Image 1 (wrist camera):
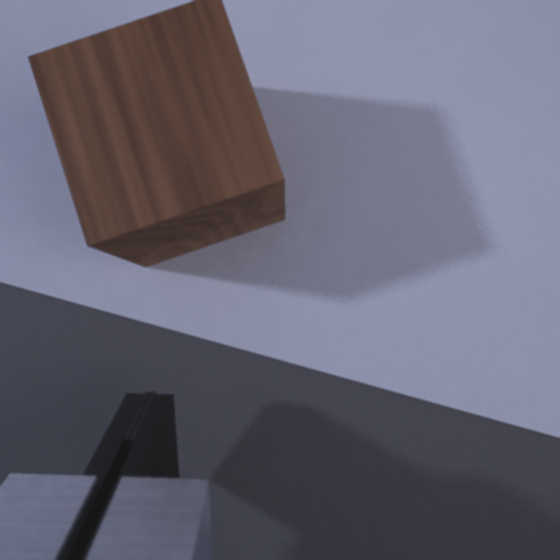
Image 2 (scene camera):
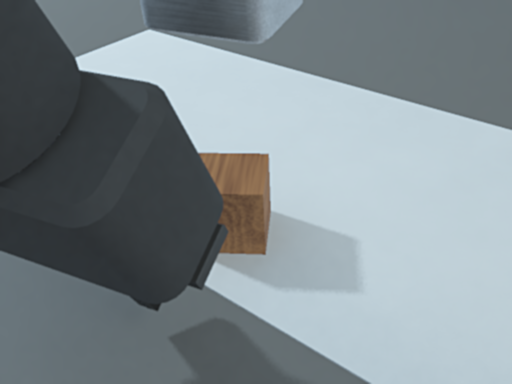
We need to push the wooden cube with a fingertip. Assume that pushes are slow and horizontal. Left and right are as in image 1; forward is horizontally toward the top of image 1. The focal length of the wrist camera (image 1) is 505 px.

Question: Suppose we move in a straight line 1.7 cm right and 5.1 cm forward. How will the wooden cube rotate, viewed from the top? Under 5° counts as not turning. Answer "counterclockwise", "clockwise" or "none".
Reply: counterclockwise

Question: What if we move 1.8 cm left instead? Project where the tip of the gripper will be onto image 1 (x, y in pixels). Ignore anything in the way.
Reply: [70, 436]

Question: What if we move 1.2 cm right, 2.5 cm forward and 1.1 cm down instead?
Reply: [219, 320]
